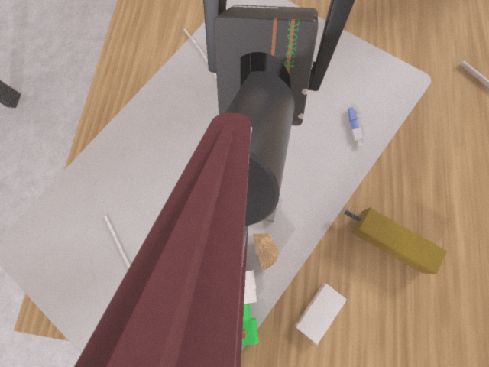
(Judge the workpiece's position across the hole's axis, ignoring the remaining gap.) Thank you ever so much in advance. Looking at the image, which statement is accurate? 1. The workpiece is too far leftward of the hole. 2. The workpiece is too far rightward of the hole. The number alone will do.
2

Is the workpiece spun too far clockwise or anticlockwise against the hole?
clockwise

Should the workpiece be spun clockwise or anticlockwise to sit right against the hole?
anticlockwise

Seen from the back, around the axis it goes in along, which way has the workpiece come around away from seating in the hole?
Clockwise

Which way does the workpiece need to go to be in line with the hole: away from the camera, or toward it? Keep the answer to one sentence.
It needs to go toward the camera.
